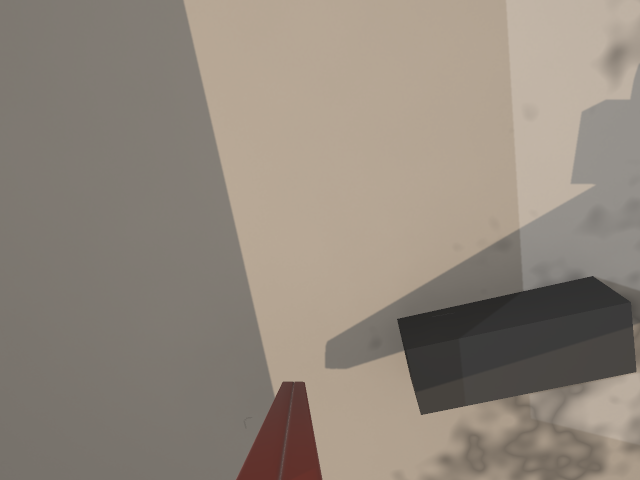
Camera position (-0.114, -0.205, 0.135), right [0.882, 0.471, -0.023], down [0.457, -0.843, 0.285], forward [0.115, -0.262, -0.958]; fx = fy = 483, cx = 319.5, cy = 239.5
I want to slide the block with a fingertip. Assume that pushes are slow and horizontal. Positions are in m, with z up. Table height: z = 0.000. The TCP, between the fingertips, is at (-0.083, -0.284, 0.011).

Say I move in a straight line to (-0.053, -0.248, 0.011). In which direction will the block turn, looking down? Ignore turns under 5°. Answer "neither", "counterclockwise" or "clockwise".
clockwise
